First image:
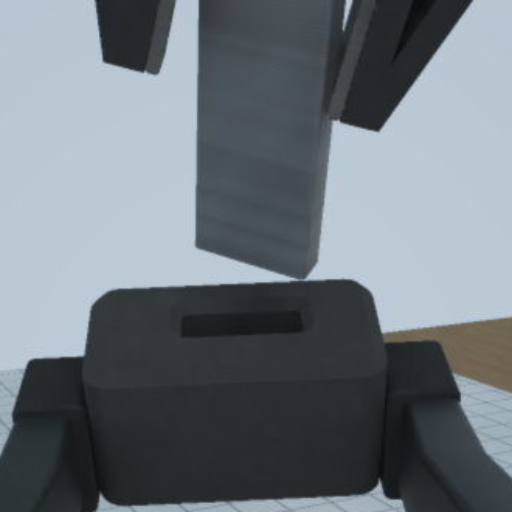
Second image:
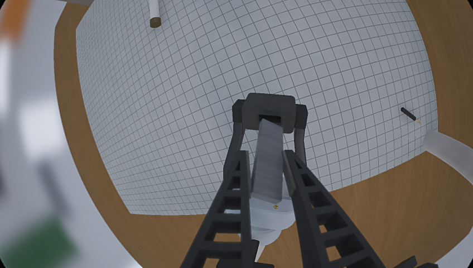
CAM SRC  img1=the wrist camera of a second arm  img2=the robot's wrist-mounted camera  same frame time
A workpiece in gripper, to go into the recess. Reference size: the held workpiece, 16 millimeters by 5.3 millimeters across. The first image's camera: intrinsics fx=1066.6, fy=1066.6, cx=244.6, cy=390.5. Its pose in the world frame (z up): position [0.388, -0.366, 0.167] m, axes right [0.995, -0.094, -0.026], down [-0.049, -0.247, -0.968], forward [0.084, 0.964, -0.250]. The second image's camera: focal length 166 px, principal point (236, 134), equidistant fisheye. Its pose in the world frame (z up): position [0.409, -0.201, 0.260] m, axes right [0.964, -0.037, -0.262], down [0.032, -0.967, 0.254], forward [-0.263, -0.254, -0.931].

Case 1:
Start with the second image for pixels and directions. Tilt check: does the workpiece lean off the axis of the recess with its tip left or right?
left

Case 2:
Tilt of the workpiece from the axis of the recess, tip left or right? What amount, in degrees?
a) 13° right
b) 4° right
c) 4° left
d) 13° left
c

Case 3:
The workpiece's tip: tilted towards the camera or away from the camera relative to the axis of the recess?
towards

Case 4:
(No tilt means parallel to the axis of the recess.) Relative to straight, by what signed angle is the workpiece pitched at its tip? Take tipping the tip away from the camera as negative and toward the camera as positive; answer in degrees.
+3°

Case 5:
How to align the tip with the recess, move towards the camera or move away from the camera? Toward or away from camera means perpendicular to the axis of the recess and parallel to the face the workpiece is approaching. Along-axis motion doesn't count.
away

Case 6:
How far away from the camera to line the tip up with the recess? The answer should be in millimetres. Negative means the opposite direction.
1.7

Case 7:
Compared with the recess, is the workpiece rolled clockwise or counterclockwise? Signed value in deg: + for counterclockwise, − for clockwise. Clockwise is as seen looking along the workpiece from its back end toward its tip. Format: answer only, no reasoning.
-27

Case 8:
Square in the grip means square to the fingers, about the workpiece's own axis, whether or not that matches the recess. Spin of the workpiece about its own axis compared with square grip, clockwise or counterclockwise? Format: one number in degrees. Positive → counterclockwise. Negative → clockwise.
-21
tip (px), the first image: (256, 254)
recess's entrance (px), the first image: (241, 316)
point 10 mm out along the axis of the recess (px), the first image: (238, 253)
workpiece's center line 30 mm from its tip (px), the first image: (269, 36)
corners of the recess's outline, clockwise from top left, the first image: (180, 306), (300, 301), (303, 326), (180, 331)
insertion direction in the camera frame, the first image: [0.03, 0.78, 0.62]
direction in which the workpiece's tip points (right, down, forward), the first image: [-0.04, 0.74, 0.67]
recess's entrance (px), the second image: (269, 119)
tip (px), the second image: (271, 125)
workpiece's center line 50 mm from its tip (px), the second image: (265, 192)
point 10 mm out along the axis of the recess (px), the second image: (267, 128)
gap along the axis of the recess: 8.9 mm
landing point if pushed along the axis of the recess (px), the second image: (272, 118)
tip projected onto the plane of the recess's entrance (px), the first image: (257, 309)

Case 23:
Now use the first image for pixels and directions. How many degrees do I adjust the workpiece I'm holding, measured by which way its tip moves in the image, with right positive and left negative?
4°
